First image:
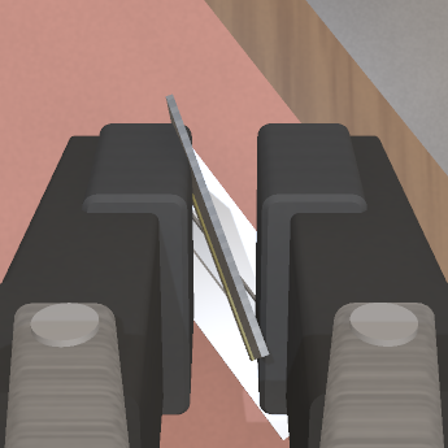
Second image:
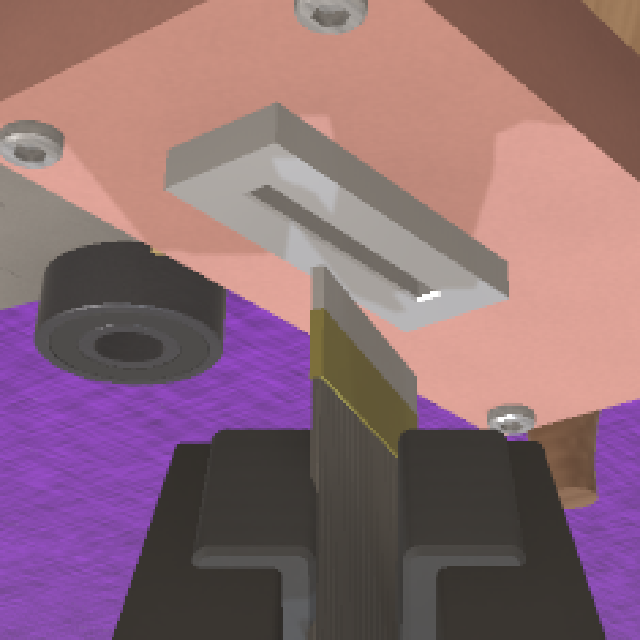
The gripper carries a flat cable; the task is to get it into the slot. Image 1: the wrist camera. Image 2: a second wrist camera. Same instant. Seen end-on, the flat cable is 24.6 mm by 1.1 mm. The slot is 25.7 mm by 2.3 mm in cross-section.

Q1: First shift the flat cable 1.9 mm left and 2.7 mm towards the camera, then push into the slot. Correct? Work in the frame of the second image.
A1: No. Twist the flat cable 17° counterclockwise, as seen from its rear end. Then make that move, and push it straight in.

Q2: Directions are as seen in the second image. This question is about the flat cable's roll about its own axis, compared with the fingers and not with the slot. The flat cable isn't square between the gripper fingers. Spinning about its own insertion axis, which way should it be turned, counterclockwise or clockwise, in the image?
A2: clockwise

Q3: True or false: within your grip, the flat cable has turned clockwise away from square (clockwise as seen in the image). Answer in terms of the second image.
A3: False
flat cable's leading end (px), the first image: [217, 259]
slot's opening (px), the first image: [233, 286]
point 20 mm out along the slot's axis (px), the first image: [235, 272]
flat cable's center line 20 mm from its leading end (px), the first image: [217, 240]
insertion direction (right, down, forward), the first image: [-0.01, 0.21, 0.98]
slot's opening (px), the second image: [347, 247]
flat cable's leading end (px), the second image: [367, 325]
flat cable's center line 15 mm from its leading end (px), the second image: [368, 488]
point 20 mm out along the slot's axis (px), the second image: [345, 459]
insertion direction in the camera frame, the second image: [-0.01, -0.79, 0.61]
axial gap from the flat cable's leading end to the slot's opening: 6.5 mm
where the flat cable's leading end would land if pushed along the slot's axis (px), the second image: [367, 260]
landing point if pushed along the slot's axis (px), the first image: [218, 264]

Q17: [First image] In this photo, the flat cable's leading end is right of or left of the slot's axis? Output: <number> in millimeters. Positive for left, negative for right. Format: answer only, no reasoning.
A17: 1.9

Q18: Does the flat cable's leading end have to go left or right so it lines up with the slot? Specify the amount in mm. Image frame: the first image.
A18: 1.9 mm right
